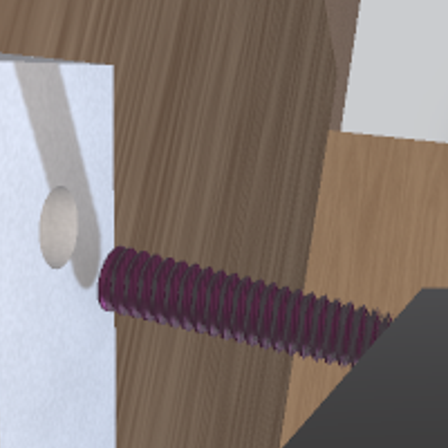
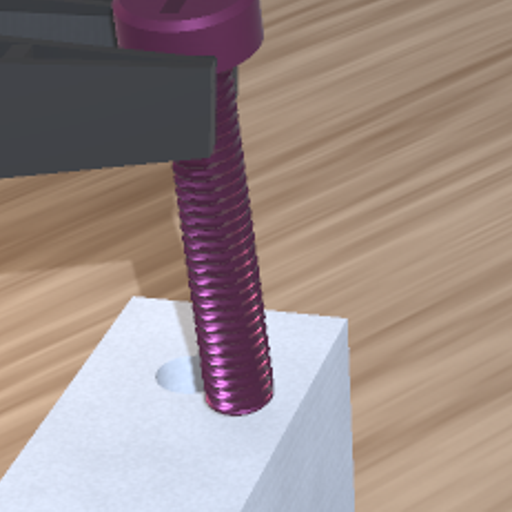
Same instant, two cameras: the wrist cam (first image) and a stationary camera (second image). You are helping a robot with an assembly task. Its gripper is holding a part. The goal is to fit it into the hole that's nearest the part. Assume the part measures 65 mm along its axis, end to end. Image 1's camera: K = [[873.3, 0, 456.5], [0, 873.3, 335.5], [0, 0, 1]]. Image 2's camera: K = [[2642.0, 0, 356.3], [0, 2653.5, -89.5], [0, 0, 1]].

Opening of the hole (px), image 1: [59, 227]
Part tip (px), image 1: [111, 277]
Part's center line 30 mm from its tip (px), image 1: [315, 327]
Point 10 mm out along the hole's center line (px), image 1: [136, 236]
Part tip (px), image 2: [240, 396]
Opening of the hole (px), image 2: [192, 374]
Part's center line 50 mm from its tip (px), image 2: [197, 88]
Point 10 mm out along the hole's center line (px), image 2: [189, 312]
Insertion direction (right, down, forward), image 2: [0.03, 0.94, 0.34]
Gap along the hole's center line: 2.6 mm
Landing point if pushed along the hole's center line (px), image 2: [241, 412]
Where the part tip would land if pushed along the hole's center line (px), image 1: [93, 275]
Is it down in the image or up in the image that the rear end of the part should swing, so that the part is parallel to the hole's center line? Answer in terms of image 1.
Up
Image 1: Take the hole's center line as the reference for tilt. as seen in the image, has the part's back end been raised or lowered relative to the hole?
it's been lowered.
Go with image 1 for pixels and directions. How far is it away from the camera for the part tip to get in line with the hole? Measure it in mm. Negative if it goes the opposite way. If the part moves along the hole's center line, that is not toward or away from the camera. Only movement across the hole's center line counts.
-11.8
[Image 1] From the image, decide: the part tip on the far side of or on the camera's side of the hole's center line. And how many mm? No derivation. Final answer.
Far side, 11.8 mm
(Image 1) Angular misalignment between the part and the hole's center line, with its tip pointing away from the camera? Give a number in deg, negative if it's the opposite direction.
0
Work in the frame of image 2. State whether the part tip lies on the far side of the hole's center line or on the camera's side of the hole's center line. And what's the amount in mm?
Camera's side, 11.5 mm
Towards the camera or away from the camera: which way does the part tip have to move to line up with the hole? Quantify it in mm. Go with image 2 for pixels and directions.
Away, 11.5 mm
